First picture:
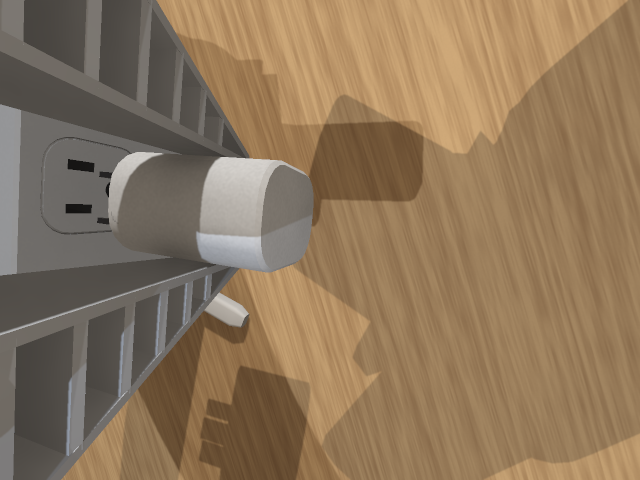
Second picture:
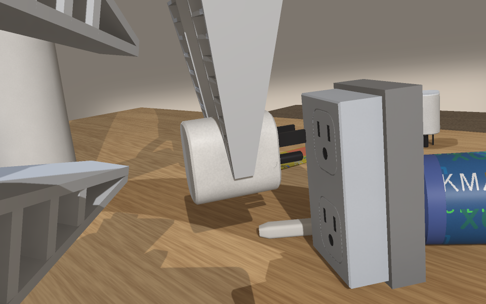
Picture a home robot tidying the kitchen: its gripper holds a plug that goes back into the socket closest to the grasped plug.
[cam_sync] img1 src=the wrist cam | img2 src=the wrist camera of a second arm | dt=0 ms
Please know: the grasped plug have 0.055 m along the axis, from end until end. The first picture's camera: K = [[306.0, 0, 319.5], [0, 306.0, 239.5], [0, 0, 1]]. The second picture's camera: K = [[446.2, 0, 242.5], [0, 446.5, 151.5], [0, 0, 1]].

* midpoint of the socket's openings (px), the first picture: [97, 188]
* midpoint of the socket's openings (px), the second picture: [324, 141]
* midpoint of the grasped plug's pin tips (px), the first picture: [123, 199]
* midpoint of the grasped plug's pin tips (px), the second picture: [300, 143]

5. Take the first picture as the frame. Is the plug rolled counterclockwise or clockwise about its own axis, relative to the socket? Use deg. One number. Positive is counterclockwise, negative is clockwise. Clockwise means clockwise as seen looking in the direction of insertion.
-2.3

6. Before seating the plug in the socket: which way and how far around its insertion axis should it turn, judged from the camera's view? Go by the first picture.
counterclockwise 2.3°
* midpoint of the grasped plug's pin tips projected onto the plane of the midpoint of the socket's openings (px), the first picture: [95, 193]
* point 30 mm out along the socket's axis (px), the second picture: [263, 151]
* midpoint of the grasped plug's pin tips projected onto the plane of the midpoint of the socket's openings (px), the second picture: [322, 140]
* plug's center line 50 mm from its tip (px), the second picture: [197, 161]

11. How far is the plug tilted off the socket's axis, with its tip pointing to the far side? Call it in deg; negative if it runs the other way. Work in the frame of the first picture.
0.5

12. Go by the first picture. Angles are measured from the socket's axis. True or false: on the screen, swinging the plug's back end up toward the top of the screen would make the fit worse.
True

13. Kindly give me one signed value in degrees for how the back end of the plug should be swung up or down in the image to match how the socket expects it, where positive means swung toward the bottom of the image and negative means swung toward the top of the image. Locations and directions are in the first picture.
+4.3°
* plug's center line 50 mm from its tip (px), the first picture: [276, 216]
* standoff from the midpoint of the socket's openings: 11 mm

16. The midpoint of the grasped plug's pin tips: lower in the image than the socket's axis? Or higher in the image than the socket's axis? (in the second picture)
higher
